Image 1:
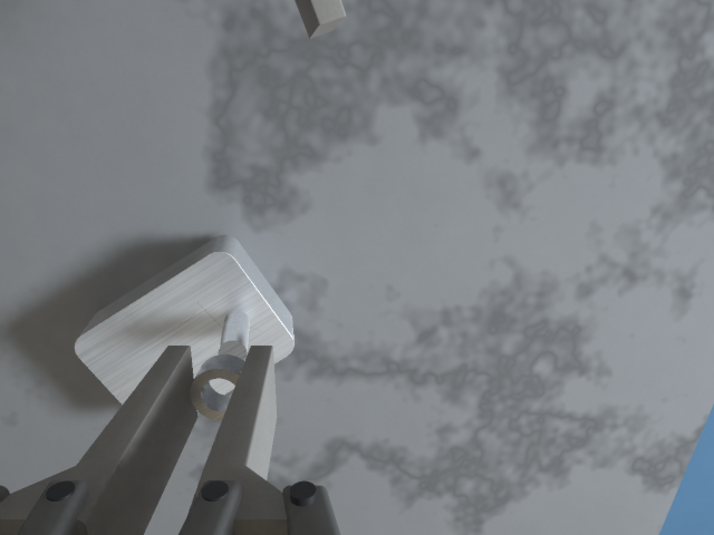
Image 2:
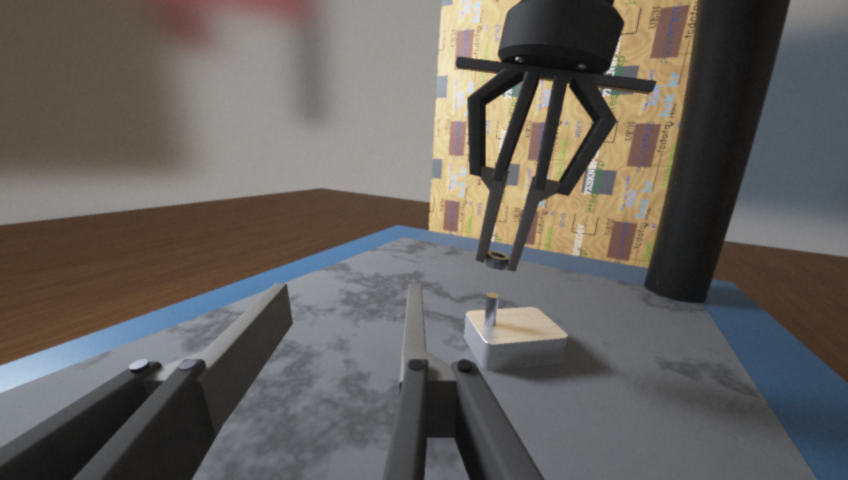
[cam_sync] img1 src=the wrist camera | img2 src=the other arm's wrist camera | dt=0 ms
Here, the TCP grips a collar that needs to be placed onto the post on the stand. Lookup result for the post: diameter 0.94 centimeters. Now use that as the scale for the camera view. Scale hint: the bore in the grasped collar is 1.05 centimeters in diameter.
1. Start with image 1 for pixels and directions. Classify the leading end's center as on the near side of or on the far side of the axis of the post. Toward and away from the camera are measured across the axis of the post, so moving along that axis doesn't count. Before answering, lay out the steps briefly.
Image 1: leading end at (226, 379), post at (232, 353)
Image 2: leading end at (495, 265), post at (492, 295)
Let g be the gap along the axis, d the offset away from image 1's camera, and s the offset to the right in image 1
s ≈ -0.5 mm
In image 1 it looks 7.6 mm out along the axis: 0.46 g + 0.89 d = 7.6
In image 2 it looks 21.9 mm out along the axis: 0.91 g + 0.4 d + 0.11 s = 21.9
Solving: g = 26.4 mm, d = -5.1 mm
=> near side

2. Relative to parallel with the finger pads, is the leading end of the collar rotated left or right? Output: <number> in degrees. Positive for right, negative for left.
0
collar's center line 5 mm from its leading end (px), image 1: (223, 388)
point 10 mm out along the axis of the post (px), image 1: (230, 367)
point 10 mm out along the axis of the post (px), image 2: (494, 283)
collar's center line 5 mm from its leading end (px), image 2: (497, 259)
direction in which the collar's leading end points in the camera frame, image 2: [-0.18, 0.93, 0.31]
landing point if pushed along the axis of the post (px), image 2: (491, 297)
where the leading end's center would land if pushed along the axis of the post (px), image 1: (233, 339)
